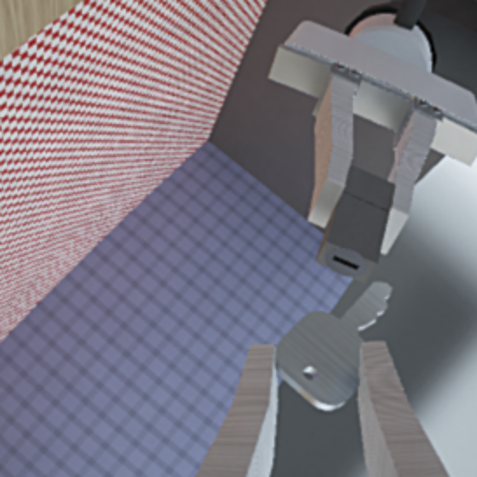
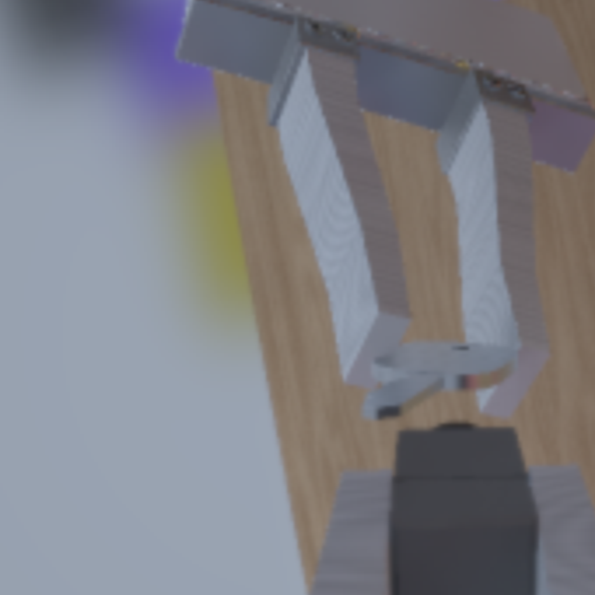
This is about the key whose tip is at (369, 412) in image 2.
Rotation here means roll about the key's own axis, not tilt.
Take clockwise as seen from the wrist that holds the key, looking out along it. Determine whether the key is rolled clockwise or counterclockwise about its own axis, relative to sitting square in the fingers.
Clockwise
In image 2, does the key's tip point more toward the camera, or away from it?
Toward
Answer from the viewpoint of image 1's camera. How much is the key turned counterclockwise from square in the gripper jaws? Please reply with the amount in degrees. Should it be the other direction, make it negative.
-21.4
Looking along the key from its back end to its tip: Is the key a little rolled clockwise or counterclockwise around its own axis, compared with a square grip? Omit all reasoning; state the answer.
Clockwise
